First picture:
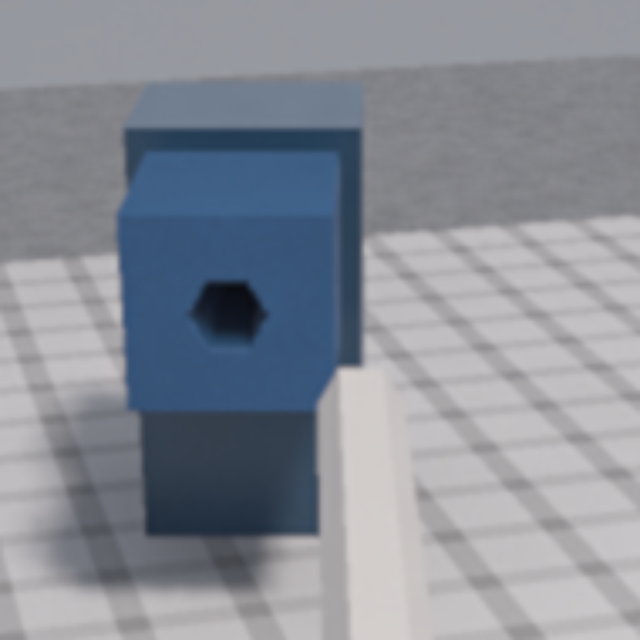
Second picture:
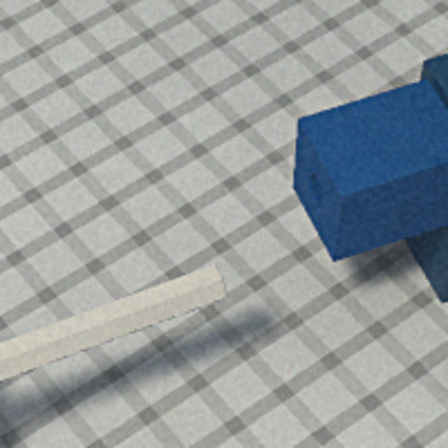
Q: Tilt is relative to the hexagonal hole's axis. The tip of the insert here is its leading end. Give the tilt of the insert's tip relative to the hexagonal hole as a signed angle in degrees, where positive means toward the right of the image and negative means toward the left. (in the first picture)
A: -2°

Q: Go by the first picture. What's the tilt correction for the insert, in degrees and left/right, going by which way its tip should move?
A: 2° right

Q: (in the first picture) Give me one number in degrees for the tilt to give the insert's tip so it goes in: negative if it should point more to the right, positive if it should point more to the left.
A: -2°

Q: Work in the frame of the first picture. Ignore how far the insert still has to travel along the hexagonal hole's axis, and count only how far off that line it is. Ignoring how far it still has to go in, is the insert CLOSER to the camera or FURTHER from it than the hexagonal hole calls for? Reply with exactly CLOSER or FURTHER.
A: CLOSER

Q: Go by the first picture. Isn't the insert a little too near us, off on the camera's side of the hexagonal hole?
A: Yes

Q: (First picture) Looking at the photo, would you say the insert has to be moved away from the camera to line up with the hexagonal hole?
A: Yes

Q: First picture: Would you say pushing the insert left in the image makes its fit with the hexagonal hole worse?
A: No

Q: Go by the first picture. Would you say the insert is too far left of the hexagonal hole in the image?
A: No
